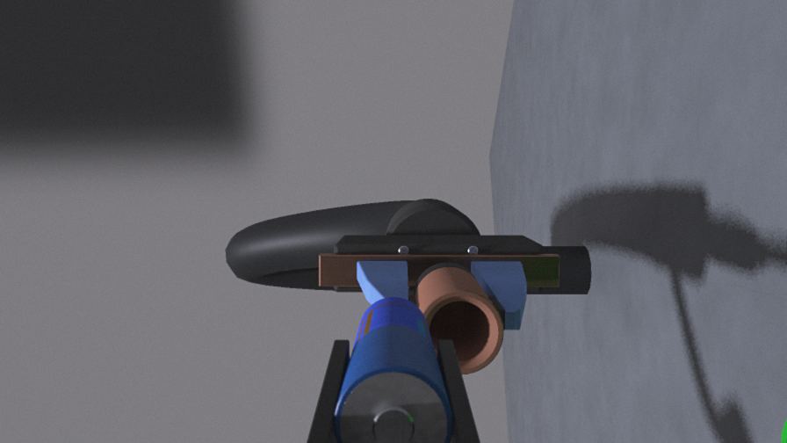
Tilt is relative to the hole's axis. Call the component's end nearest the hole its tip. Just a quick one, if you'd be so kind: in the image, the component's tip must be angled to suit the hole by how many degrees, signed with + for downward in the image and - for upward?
-3°

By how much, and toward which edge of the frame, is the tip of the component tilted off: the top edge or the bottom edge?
3° toward the bottom edge

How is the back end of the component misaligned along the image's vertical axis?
Tilted up

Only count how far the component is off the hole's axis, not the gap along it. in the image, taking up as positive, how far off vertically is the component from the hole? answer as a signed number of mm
+6.5 mm

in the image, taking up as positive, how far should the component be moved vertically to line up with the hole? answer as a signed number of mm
-6.5 mm

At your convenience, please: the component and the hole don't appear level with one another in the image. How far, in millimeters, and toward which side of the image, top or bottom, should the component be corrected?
Toward the bottom, 6.5 mm

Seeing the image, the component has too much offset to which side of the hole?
The left

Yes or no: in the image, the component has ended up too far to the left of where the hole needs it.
Yes
